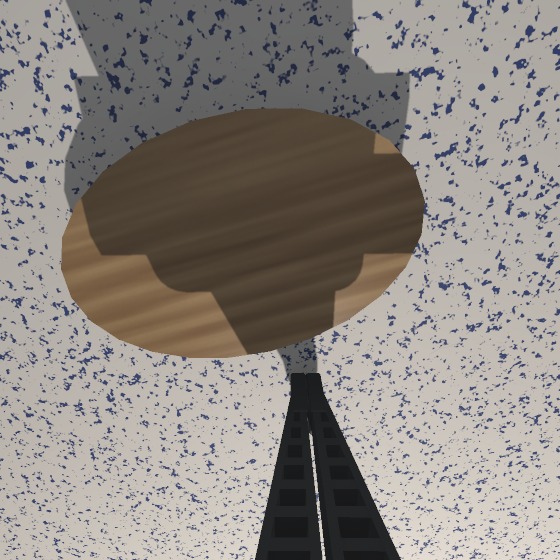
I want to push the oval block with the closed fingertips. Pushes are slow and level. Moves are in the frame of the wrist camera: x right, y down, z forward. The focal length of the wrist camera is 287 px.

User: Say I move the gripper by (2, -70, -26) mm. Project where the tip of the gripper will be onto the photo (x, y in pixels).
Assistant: (317, 218)

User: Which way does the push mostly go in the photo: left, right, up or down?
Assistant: up

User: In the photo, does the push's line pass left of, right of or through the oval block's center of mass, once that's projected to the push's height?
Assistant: Right of it

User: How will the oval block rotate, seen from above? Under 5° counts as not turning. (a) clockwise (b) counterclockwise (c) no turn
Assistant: b
